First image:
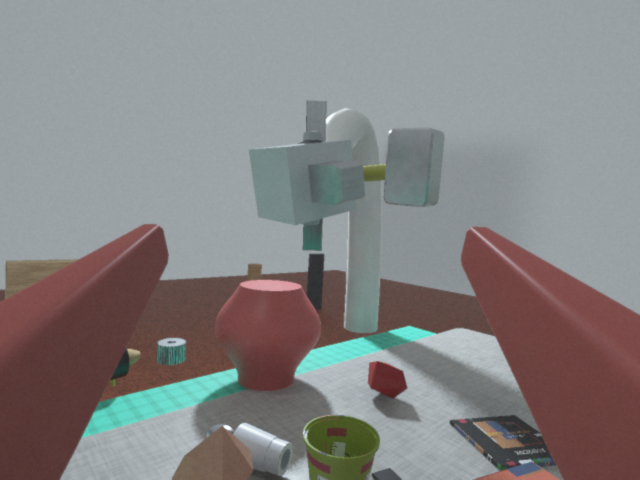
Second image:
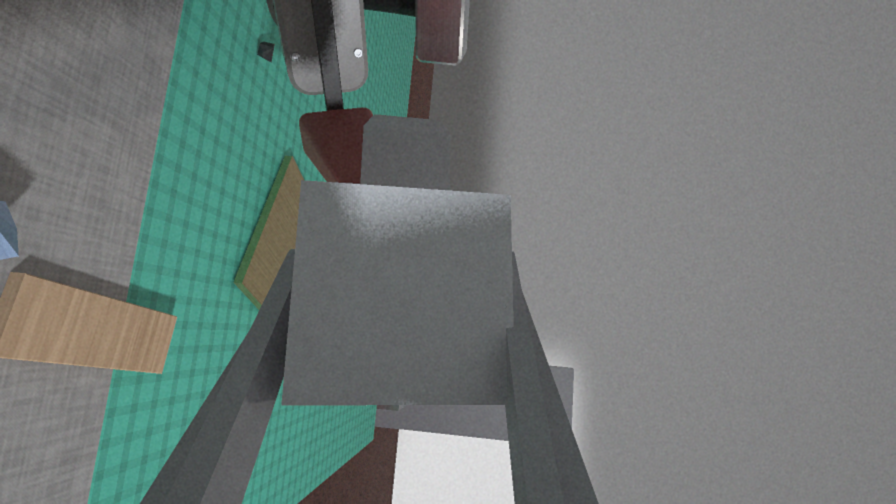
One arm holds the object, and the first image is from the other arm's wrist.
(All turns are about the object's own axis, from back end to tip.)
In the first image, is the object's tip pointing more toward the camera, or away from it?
Toward
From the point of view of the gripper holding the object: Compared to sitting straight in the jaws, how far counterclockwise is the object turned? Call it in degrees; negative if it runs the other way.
-9
